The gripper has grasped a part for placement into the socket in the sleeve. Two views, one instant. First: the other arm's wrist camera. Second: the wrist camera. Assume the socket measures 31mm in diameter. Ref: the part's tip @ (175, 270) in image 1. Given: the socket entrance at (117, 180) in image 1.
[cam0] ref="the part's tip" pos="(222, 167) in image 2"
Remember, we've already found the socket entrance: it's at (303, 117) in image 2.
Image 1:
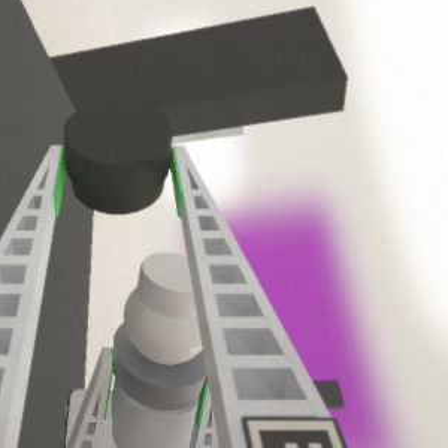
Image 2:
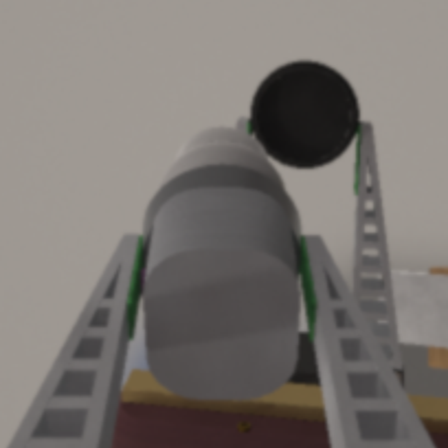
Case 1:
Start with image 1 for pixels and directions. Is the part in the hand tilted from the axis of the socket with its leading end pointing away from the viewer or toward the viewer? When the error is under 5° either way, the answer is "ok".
away

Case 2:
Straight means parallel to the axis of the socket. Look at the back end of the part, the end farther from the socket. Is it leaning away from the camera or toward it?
Toward it

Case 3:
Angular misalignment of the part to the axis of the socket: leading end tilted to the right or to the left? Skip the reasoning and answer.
right

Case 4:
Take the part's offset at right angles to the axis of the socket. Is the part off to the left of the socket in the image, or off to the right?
It's off to the right.

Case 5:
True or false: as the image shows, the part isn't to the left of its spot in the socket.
True

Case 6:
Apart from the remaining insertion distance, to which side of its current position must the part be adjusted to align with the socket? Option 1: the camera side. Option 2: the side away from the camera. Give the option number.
2

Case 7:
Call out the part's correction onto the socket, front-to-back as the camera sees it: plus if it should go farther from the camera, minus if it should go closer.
+11.0 mm
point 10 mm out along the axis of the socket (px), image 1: (117, 200)
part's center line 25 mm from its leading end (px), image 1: (165, 327)
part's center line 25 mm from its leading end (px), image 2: (221, 213)
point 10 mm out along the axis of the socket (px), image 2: (303, 119)
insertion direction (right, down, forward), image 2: [0.15, -0.10, 0.98]
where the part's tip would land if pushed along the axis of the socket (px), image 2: (236, 152)
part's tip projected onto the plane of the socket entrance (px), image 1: (181, 206)

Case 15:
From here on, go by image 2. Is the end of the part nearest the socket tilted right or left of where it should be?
left
